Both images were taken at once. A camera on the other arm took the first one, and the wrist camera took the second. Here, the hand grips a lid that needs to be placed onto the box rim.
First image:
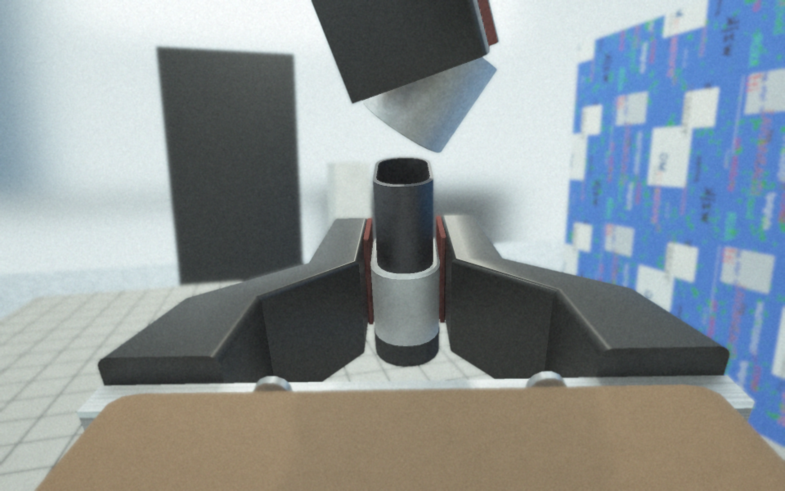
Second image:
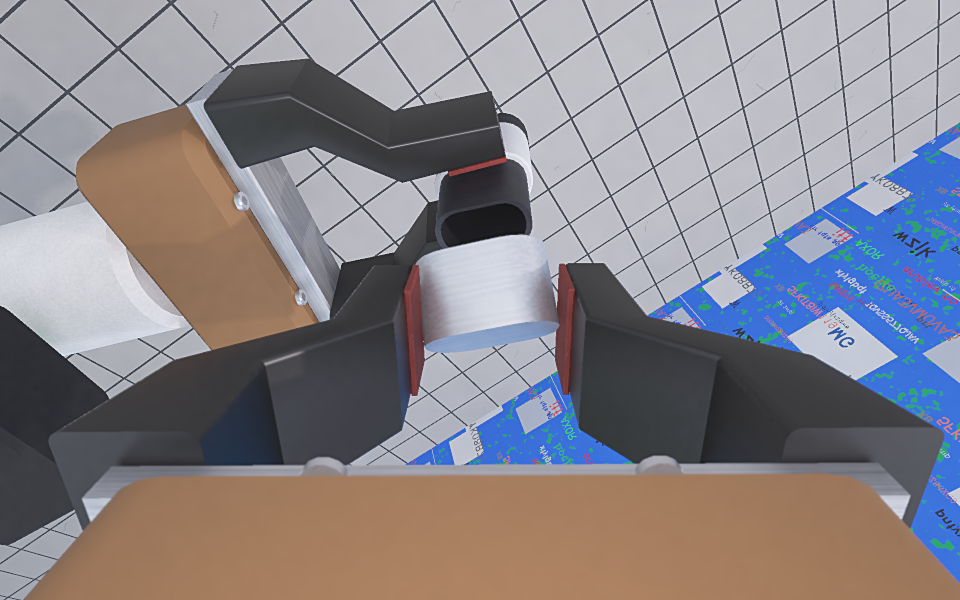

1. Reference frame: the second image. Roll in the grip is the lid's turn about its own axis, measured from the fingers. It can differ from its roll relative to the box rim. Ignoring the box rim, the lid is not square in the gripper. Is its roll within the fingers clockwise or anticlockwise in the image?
Anticlockwise

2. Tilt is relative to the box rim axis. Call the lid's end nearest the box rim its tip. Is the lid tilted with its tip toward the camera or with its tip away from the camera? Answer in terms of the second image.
It's tilted 33° with its tip toward the camera.

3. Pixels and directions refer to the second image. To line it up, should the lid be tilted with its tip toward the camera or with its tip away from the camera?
Tilt it 33° with its tip away from the camera.

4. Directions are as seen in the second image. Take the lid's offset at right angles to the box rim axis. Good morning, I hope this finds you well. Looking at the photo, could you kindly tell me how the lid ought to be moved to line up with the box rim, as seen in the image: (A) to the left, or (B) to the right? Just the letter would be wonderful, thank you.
B

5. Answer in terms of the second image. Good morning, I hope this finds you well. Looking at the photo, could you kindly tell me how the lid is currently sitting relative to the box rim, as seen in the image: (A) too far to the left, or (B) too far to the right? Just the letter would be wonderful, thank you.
A

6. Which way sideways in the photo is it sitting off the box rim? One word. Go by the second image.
left

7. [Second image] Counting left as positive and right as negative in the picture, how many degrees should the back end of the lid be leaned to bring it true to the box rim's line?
9°
